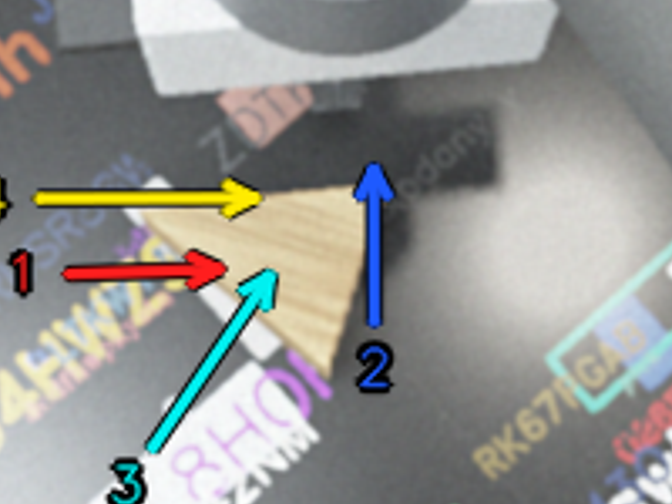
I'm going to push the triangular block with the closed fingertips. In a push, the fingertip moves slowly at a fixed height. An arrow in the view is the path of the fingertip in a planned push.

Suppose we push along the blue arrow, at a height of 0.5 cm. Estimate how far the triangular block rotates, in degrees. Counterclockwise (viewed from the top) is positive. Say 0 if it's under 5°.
15

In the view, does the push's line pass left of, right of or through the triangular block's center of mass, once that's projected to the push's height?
Right of it

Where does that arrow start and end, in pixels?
From [374, 322] to [373, 168]
